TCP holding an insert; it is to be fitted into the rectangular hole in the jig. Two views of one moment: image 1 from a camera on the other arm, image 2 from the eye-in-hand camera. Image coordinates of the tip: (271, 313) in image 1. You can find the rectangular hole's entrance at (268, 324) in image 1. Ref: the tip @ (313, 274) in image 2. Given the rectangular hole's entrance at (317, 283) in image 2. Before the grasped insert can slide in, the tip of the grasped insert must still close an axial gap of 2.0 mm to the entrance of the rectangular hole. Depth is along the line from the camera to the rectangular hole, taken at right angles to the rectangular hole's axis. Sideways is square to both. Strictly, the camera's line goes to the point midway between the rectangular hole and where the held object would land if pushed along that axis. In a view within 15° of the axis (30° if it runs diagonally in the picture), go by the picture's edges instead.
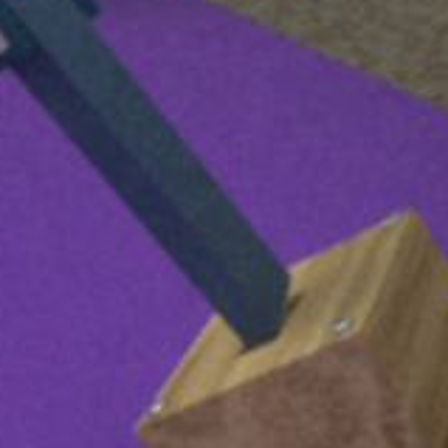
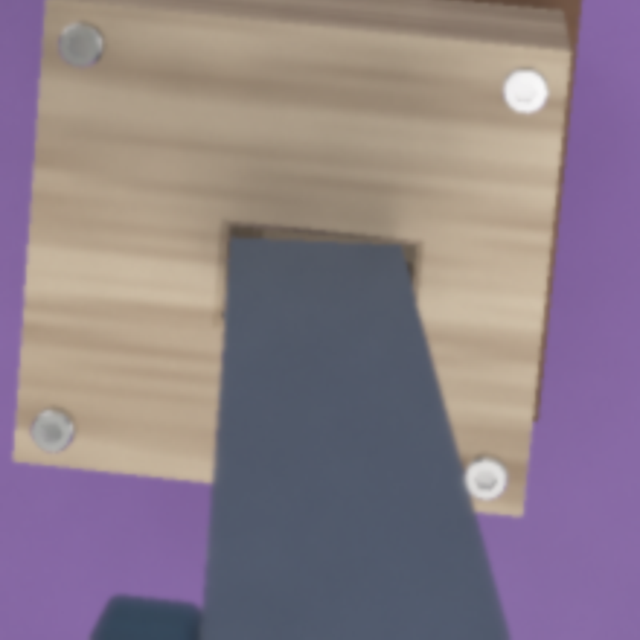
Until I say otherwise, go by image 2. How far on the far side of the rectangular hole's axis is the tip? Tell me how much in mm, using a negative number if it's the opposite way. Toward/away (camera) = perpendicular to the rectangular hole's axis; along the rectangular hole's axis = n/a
-1.8

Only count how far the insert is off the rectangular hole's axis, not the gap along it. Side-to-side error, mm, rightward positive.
-1.0 mm

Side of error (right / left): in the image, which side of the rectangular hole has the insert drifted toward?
Left

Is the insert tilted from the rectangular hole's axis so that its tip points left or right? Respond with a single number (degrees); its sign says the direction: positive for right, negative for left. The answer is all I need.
-10

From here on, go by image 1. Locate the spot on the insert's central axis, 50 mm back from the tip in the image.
(146, 160)

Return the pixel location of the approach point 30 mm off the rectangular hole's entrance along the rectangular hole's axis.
(203, 224)

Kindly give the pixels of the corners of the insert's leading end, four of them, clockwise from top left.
(266, 295), (290, 284), (277, 332), (251, 344)

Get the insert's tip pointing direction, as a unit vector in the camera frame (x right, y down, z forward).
[0.55, 0.72, 0.42]

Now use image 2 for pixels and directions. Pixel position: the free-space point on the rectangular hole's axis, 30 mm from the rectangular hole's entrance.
(278, 376)

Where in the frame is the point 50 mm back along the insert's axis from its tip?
(330, 461)

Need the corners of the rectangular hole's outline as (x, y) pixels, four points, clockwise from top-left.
(227, 227), (416, 247), (407, 340), (219, 320)

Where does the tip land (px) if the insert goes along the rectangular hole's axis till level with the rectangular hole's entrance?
(315, 269)

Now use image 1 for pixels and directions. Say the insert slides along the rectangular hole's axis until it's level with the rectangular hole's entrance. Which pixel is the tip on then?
(275, 320)

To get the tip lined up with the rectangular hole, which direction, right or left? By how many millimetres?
left, 2.0 mm
